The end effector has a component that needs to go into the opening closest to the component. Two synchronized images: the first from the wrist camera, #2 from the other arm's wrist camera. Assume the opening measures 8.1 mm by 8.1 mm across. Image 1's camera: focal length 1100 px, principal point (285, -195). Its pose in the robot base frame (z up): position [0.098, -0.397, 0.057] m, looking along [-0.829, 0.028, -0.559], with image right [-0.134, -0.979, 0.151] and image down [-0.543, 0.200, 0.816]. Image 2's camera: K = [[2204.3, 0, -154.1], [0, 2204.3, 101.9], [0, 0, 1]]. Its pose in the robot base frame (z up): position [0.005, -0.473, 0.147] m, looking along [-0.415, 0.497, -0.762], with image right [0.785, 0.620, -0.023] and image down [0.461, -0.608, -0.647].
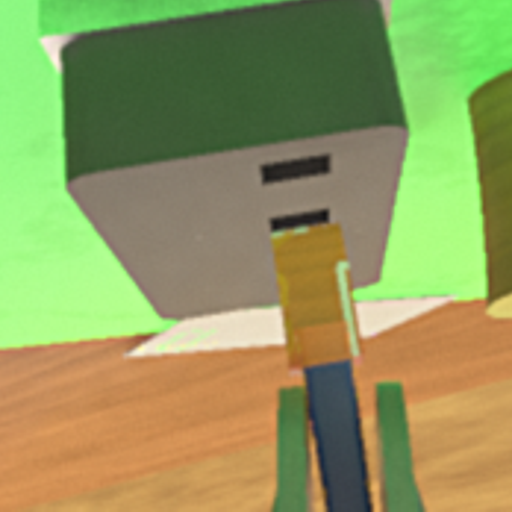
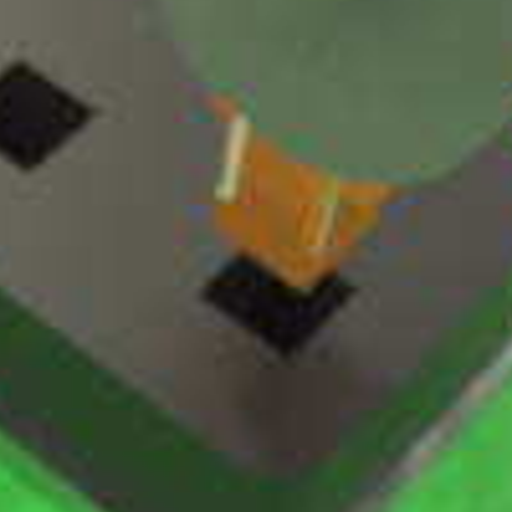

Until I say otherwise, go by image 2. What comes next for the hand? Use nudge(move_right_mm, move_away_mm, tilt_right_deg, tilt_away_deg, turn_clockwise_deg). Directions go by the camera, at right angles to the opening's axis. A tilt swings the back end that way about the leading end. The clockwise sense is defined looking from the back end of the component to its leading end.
nudge(0.0, 0.0, 0, 0, 0)
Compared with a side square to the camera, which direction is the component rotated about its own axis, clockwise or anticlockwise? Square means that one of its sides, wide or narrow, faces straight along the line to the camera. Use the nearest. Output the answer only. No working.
Clockwise
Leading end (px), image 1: (306, 235)
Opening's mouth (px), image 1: (295, 169)
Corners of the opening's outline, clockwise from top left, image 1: (258, 164), (330, 153), (330, 173), (262, 184)
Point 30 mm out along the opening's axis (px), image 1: (342, 470)
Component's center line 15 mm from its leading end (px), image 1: (329, 385)
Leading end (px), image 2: (291, 227)
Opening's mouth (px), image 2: (277, 291)
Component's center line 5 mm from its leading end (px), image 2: (300, 181)
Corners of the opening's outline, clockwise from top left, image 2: (195, 293), (266, 226), (359, 289), (289, 360)
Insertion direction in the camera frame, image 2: [0.02, 0.65, 0.76]
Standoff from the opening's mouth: 7.4 mm
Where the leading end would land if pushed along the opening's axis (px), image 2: (277, 291)
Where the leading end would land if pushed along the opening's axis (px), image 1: (295, 169)
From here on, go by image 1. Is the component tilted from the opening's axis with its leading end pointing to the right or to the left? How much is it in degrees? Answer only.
0°
